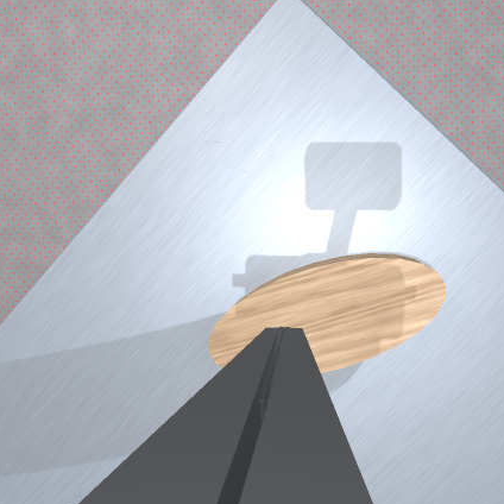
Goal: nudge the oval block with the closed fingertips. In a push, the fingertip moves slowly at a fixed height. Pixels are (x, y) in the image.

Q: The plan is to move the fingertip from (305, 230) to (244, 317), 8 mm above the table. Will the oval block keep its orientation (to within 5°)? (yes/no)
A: no

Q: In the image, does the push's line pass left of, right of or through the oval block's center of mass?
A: Left of it

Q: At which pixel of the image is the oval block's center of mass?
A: (325, 313)
